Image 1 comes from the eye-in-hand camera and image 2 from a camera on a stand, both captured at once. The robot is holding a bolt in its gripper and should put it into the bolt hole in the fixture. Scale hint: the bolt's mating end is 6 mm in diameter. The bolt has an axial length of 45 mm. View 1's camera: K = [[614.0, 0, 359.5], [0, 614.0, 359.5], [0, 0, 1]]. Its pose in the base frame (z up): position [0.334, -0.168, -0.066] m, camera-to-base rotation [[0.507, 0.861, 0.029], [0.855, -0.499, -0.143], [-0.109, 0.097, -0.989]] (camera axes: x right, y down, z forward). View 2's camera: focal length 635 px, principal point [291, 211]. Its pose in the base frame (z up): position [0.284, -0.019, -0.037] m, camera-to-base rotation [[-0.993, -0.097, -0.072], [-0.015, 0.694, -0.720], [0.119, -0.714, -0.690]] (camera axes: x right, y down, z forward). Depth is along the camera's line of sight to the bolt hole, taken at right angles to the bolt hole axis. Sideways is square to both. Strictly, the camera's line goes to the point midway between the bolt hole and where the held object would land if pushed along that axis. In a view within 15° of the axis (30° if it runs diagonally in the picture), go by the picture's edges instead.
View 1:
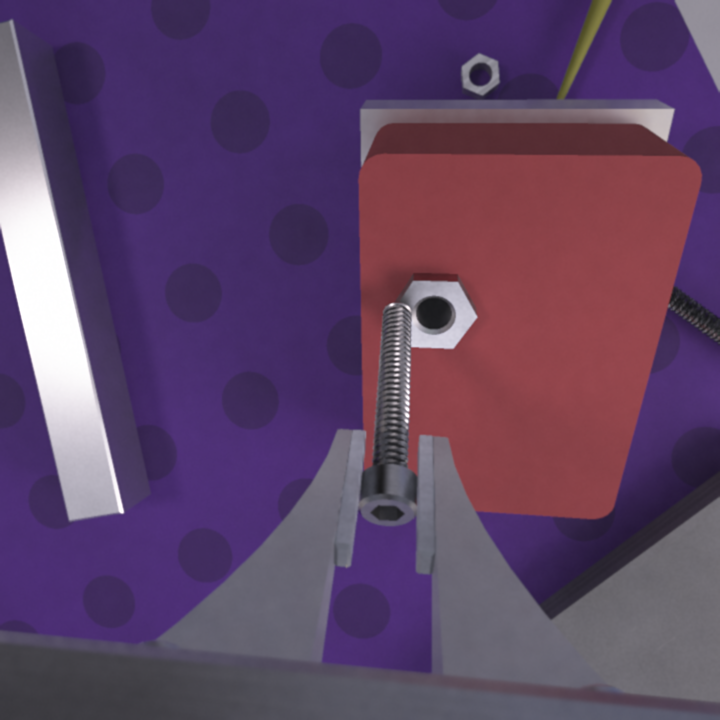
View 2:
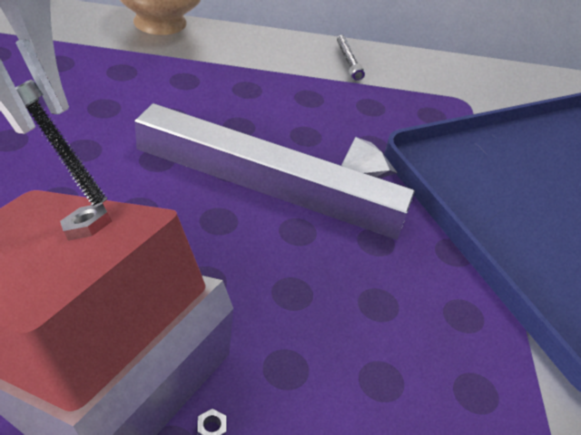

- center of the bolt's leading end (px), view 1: [397, 312]
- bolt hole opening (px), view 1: [433, 315]
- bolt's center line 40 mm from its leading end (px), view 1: [388, 485]
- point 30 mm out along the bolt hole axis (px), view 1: [431, 400]
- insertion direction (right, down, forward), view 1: [0.11, -0.52, 0.85]
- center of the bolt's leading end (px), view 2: [100, 203]
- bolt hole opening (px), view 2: [83, 216]
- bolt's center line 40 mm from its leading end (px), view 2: [28, 99]
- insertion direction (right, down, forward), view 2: [0.25, 0.84, 0.48]
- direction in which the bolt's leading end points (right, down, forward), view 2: [0.48, 0.82, 0.32]
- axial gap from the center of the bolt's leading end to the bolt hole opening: 1 mm
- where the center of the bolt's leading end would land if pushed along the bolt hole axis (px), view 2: [101, 205]
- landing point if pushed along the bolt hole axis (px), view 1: [397, 310]
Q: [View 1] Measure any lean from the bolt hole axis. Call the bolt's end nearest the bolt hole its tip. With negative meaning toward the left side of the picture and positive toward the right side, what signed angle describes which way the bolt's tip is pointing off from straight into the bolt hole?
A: -2°
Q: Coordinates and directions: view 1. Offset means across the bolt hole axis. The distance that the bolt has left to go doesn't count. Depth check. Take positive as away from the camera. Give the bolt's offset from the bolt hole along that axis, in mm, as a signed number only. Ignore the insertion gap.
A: -1
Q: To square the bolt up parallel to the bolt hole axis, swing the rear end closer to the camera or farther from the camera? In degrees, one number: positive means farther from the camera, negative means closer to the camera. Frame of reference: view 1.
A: -16
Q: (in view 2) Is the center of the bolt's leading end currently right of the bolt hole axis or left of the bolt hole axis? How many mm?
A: right, 7 mm
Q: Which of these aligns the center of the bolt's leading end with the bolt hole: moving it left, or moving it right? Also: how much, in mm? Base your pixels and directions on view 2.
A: left, 7 mm
